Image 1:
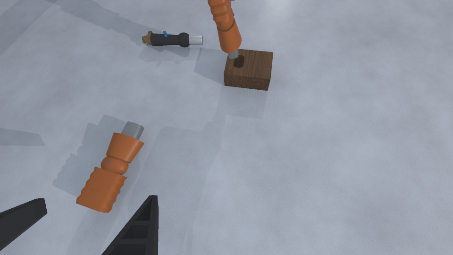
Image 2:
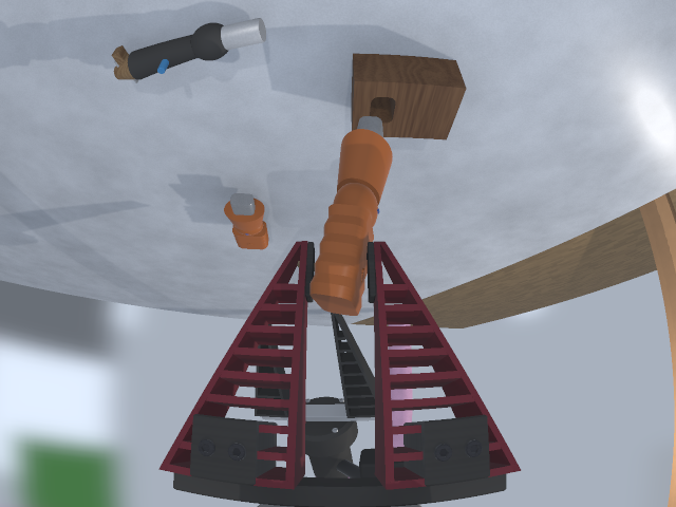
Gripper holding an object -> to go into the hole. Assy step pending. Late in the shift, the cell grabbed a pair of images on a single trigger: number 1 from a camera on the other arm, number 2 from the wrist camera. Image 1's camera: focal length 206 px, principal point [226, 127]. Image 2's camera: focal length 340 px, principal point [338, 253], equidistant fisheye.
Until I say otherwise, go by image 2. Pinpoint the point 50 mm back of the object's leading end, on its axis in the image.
[350, 234]
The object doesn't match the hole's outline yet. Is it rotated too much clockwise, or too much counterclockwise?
It's rotated too much counterclockwise.
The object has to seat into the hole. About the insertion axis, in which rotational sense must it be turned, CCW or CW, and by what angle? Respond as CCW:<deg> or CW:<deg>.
CW:9
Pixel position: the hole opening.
[382, 110]
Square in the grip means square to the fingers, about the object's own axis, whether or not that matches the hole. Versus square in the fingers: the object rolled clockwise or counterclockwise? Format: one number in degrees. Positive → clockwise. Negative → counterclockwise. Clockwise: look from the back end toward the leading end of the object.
-9
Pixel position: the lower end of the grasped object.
[371, 128]
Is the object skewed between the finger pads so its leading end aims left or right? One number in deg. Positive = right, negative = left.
11
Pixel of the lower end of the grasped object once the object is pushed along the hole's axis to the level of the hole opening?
[370, 110]
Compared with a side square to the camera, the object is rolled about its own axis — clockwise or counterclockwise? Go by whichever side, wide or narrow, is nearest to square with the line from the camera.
counterclockwise
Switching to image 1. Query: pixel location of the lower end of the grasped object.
[233, 52]
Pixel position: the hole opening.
[238, 61]
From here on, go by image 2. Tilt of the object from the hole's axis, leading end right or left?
right
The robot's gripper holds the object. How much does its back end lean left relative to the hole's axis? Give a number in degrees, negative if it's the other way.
11
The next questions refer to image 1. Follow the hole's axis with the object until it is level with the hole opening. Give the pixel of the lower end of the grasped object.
[233, 60]
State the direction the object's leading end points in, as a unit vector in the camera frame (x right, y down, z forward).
[0.23, 0.44, 0.87]
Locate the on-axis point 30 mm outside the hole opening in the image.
[239, 37]
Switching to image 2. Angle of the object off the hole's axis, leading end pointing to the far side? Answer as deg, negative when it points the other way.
2
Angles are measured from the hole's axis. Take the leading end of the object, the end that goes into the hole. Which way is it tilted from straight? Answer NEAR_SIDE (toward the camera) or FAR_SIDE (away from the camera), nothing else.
FAR_SIDE
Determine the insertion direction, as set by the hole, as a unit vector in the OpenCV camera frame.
[0.00, -0.93, 0.35]
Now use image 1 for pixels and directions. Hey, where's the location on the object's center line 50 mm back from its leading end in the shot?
[220, 4]
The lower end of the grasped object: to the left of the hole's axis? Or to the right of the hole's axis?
left
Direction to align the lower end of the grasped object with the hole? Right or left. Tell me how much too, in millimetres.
right, 5.2 mm
